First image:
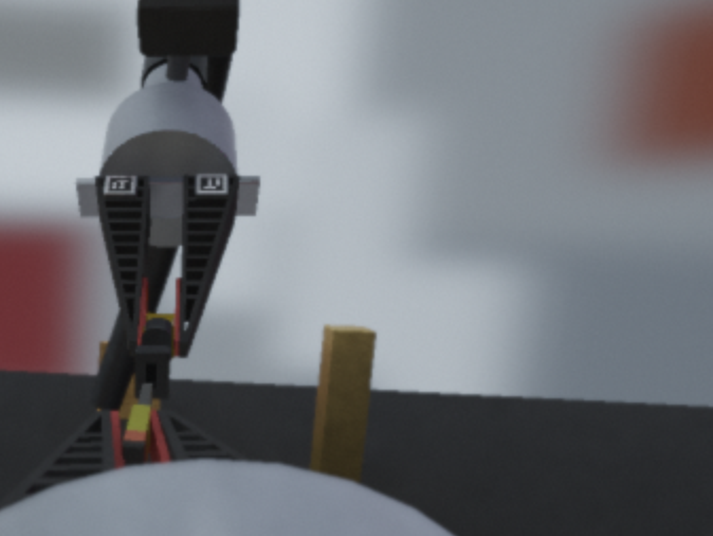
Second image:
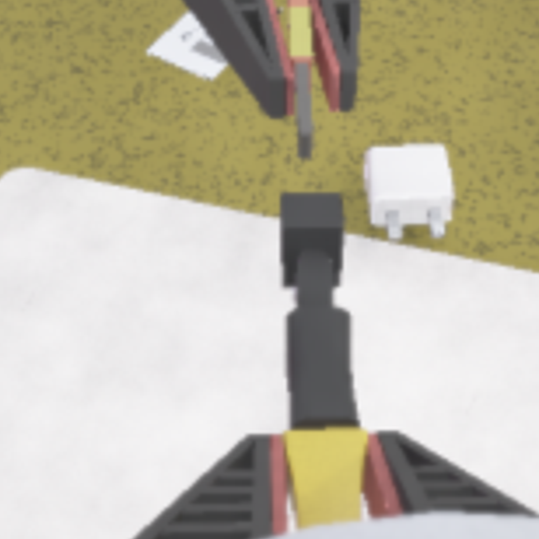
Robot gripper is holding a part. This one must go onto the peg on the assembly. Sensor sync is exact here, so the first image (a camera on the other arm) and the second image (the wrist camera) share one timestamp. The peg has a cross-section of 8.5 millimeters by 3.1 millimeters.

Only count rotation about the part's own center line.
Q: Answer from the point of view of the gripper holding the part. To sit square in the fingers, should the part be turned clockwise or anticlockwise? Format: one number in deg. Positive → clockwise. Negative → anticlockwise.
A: 0
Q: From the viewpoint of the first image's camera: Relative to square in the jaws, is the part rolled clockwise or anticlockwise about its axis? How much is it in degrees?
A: 0°
